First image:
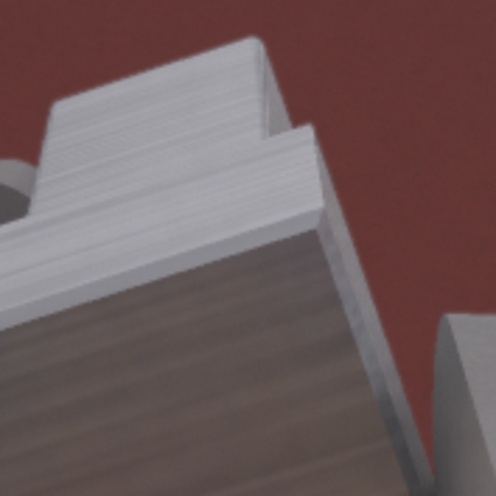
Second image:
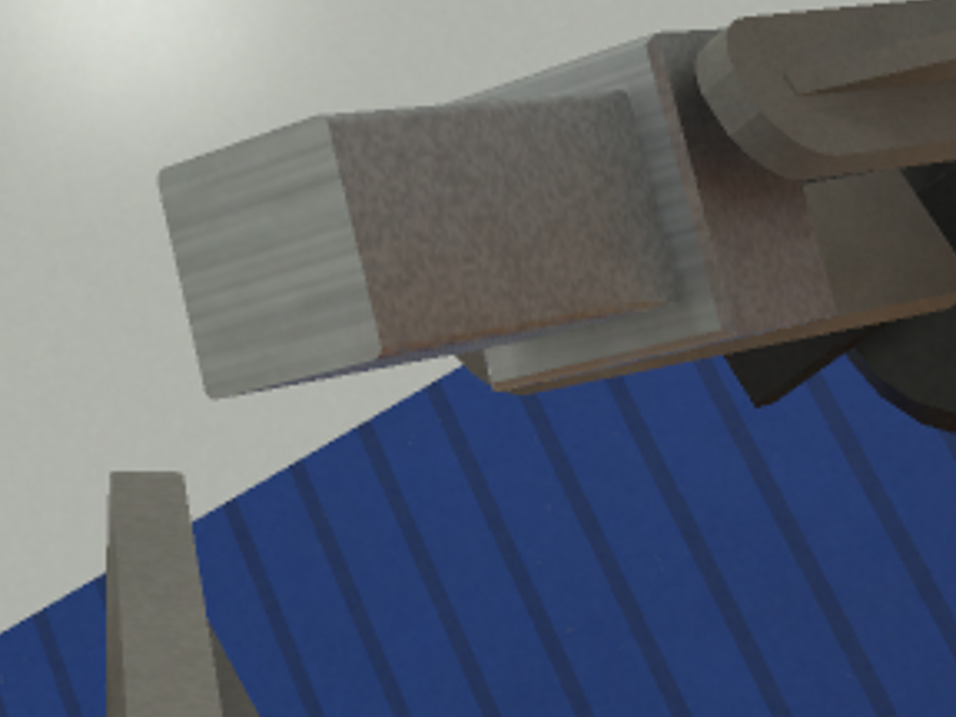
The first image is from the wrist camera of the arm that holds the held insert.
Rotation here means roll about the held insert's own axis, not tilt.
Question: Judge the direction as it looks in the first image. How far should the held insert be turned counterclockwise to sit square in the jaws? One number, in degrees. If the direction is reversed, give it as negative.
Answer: -20

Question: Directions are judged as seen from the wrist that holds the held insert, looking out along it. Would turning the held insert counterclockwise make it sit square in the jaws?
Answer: no

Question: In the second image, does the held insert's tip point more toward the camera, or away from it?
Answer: toward

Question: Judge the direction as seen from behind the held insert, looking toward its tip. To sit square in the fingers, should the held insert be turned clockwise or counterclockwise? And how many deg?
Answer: 20° clockwise
